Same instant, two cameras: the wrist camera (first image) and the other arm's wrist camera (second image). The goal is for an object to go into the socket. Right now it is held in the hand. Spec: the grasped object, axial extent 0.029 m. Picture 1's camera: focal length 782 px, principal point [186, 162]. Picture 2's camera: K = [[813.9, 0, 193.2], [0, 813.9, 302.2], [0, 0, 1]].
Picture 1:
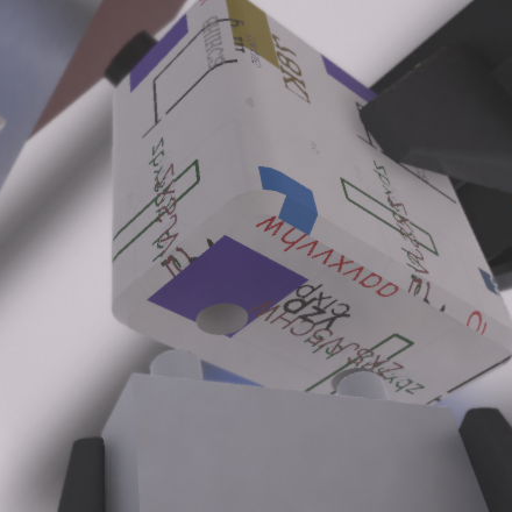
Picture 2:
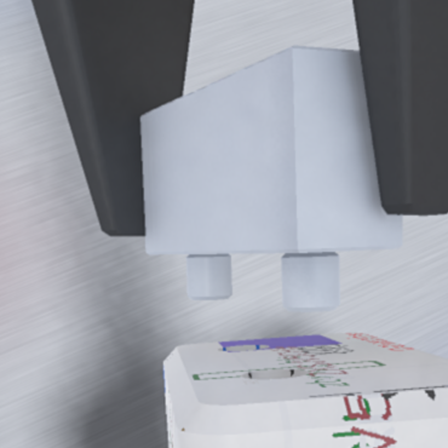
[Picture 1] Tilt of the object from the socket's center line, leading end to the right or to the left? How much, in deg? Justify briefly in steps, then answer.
Leading end at [270, 372]
10 mm back along its center line: [284, 437]
If it were straight, that would be at [281, 438]
The difference has a component of 2.9 px to the right
At about 7.57 px/mm, that's 2.9 / 7.57 = 0.4 mm
Its tail end leans asin(0.4 / 10) = 2° that way, so its leading end points to the left
Answer: Left, 2 degrees
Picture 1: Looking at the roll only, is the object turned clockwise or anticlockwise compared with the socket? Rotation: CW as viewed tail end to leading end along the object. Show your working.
Across its leading end, its midline runs from [152, 358] to [378, 384]
Matched to the socket, that would run from [174, 332] to [352, 406]
So it's rolled about 20° anticlockwise
Answer: Anticlockwise
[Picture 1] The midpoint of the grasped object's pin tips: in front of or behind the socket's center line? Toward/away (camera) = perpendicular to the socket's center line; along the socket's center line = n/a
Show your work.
Picture 1: leading end at [270, 372], socket at [291, 351]
Picture 2: leading end at [254, 303], socket at [257, 359]
Let g be the gap along the axis, d the offset away from picture 1's camera, and s the offset to the right in picture 1
s ≈ -3.6 mm
In picture 1 it looks 2.3 mm out along the axis: 0.84 g + 0.55 d + 0.01 s = 2.3
In picture 2 it looks 7.5 mm out along the axis: 0.99 g - 0.1 d - 0.07 s = 7.5
Solving: g = 6.7 mm, d = -6.0 mm
Answer: In front
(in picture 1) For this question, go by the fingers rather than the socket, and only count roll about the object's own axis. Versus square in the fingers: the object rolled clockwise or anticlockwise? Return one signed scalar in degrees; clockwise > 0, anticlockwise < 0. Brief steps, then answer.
Across its leading end, its midline runs from [152, 358] to [378, 384]
Square in the fingers, that would run from [146, 383] to [391, 361]
So it's rolled about 19° clockwise
Answer: 19
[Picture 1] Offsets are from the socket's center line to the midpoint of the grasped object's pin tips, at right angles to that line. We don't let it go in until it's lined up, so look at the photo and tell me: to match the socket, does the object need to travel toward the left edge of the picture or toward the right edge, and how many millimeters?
Toward the right edge, 3.6 mm
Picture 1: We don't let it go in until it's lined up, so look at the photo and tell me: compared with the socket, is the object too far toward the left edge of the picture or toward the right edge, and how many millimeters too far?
Toward the left edge, 3.6 mm
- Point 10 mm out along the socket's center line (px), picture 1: [303, 411]
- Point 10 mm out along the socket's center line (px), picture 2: [252, 281]
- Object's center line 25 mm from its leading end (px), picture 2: [249, 117]
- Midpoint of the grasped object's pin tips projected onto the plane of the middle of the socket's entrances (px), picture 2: [257, 352]
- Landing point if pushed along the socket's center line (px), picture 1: [263, 332]
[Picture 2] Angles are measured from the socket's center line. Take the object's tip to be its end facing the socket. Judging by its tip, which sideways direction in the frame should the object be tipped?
Right
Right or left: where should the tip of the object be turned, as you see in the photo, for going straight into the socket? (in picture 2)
right
